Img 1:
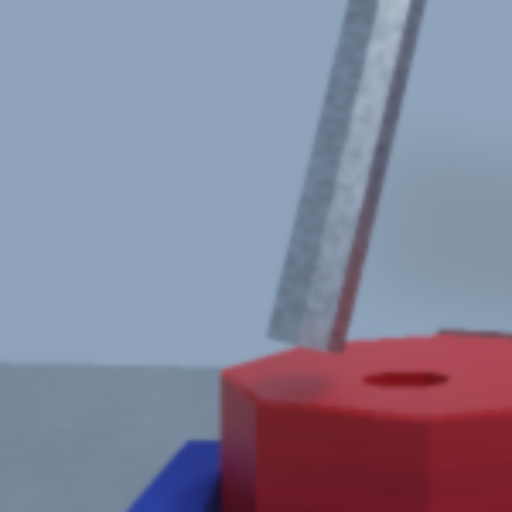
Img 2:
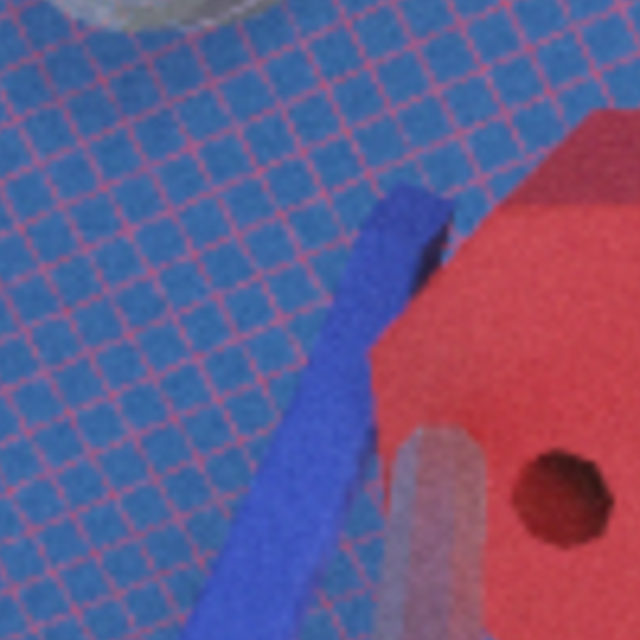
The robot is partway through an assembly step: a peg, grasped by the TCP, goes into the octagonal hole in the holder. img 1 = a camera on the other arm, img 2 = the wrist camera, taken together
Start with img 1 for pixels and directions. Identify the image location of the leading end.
(304, 345)

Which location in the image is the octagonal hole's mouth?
(405, 379)

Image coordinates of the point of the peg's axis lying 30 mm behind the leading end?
(378, 38)

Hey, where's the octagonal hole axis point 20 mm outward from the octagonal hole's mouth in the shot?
(405, 165)

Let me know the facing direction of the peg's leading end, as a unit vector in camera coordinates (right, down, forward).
[-0.22, 0.97, -0.12]

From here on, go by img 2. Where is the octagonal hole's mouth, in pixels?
(562, 500)

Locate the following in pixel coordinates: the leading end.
(440, 467)

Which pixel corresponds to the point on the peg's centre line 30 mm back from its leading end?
(431, 607)

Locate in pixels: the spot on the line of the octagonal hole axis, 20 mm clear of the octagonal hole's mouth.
(499, 602)

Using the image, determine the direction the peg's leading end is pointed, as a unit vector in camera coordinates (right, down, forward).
[0.01, -0.15, 0.99]

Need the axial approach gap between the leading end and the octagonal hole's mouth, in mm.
3 mm

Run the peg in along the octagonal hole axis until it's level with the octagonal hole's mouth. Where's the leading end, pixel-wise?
(451, 453)

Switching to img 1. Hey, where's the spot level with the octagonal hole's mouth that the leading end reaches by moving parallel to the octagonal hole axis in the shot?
(304, 379)

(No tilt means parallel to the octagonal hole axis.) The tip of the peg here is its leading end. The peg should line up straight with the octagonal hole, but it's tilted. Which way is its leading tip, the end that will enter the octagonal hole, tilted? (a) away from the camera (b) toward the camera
b

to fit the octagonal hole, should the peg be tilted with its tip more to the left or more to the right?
right

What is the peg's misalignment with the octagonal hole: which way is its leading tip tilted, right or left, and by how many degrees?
Left, 13.4 degrees

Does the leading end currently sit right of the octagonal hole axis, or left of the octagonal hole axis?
left

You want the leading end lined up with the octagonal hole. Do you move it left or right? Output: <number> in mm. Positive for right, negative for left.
+9

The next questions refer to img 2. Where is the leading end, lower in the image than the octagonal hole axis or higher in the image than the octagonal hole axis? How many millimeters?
higher, 3 mm
